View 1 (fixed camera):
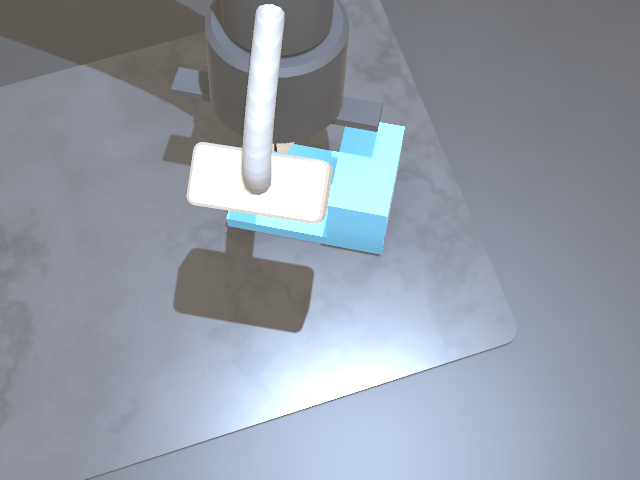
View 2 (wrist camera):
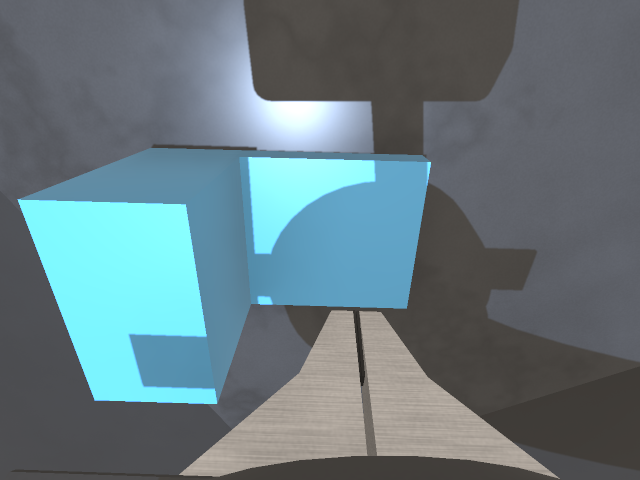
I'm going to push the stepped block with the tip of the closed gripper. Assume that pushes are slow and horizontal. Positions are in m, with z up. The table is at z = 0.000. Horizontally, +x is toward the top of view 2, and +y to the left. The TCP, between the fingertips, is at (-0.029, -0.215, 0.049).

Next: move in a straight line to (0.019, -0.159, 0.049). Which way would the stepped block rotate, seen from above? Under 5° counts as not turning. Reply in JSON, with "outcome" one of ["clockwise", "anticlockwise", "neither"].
{"outcome": "anticlockwise"}

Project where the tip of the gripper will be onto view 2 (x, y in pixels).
(108, 134)

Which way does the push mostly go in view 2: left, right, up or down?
left

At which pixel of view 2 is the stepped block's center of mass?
(225, 252)

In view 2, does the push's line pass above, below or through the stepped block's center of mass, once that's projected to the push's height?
Above it
